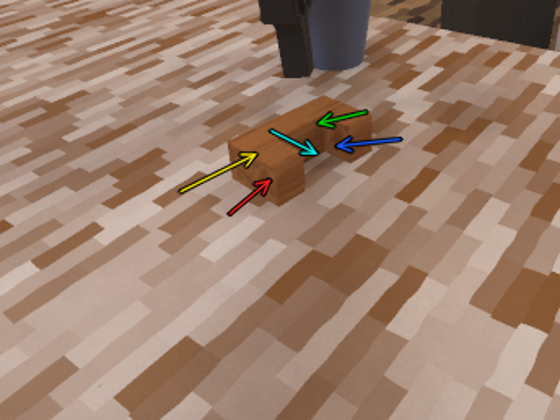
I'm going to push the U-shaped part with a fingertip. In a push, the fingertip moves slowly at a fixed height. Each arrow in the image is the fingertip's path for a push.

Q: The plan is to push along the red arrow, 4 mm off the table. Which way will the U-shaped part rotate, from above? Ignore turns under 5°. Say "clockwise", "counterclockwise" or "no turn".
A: no turn
